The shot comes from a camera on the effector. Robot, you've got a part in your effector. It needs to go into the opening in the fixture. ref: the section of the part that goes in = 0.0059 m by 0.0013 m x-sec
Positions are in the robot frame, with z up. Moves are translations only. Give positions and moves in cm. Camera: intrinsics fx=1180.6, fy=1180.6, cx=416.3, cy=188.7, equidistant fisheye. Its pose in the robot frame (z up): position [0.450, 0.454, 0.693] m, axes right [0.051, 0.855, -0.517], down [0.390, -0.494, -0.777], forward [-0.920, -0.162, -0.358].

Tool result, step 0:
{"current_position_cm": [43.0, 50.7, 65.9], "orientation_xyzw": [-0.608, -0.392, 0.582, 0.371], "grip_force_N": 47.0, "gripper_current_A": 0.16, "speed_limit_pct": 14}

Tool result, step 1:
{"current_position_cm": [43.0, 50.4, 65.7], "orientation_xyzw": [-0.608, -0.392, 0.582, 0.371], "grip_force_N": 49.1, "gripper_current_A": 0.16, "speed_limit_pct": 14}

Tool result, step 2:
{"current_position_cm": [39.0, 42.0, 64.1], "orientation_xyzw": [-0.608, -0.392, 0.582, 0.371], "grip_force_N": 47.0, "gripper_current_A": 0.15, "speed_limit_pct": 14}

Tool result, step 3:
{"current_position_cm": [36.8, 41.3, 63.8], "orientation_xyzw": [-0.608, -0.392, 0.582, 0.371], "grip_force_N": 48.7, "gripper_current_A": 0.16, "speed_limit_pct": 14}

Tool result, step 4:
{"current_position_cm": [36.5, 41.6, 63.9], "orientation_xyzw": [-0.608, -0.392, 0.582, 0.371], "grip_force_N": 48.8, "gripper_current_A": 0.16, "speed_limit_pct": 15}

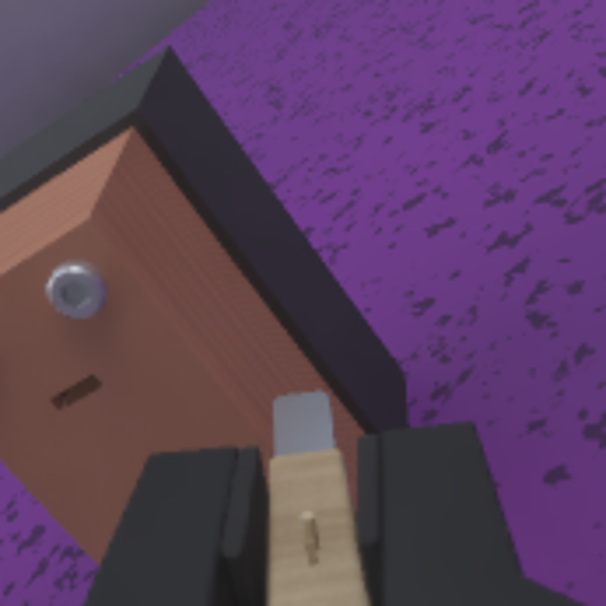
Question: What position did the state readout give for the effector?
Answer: [36.5, 41.6, 63.9]
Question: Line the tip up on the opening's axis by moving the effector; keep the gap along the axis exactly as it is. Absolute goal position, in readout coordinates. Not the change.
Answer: [36.5, 39.5, 65.2]
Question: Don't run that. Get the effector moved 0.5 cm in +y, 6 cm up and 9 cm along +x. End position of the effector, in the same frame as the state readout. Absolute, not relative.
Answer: [45.5, 42.1, 69.9]
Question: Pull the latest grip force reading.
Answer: 48.8 N
